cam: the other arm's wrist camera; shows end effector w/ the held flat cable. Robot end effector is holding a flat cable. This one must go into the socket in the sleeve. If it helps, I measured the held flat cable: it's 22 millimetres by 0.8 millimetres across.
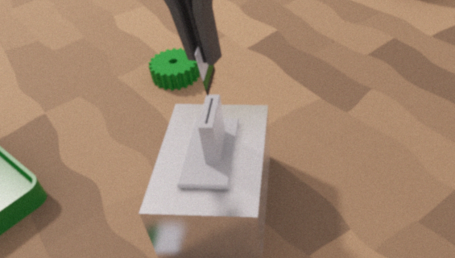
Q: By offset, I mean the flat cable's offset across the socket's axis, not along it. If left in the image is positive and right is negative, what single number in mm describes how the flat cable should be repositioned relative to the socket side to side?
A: +3.7 mm

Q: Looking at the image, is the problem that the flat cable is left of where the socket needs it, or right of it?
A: It's right of it.

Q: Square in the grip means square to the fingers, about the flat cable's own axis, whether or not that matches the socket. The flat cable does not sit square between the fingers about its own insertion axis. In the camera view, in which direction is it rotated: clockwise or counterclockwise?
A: Counterclockwise

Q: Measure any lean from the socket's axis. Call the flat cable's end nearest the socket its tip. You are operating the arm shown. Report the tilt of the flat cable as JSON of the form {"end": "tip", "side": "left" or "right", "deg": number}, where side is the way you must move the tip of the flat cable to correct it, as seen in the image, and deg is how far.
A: {"end": "tip", "side": "left", "deg": 6}

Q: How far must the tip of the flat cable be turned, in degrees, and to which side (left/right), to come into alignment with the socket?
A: 6 degrees, left
